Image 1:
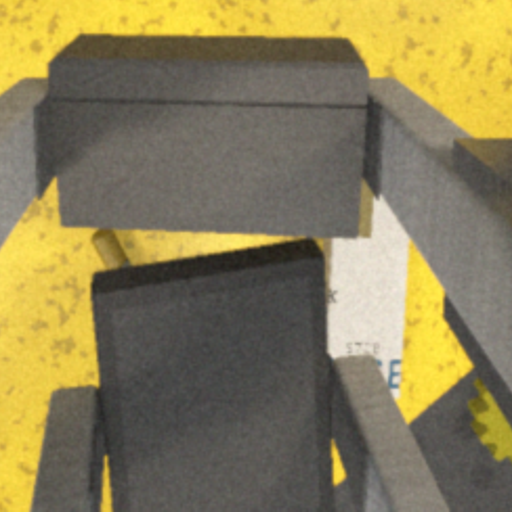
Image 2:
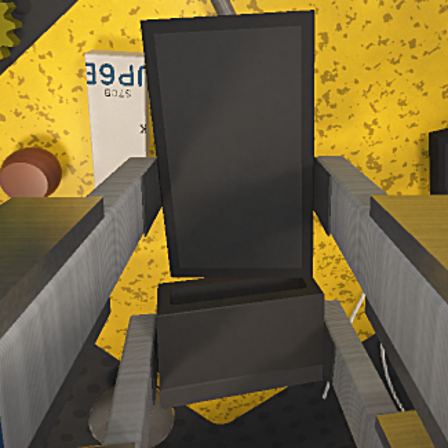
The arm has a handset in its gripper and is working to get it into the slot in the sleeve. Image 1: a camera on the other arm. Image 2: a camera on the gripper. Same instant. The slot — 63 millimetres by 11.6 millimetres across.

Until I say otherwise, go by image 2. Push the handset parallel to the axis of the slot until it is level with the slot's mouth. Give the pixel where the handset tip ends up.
(241, 296)
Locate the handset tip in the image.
(241, 270)
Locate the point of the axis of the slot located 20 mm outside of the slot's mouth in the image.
(238, 247)
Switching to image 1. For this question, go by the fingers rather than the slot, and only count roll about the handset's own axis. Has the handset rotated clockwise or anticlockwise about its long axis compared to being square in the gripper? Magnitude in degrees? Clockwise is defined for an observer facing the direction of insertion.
Clockwise, 3.2 deg
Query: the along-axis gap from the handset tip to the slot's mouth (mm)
13 mm
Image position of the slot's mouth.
(209, 207)
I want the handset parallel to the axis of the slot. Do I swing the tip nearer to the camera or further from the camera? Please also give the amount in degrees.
Nearer, 6.5 deg
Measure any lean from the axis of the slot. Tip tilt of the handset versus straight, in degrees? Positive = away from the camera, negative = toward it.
+6.5°
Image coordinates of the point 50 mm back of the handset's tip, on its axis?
(220, 432)
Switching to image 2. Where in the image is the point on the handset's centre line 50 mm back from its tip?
(235, 164)
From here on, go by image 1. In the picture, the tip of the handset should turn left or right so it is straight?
right
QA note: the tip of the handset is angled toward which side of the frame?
Left
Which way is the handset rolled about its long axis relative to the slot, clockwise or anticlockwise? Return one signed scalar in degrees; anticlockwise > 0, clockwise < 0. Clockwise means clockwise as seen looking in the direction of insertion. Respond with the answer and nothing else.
-14.3
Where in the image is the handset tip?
(209, 263)
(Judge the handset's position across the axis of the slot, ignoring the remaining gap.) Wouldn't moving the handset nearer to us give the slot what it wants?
No
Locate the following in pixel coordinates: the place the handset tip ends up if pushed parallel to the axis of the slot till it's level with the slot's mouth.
(208, 221)
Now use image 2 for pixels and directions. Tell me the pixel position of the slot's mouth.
(238, 288)
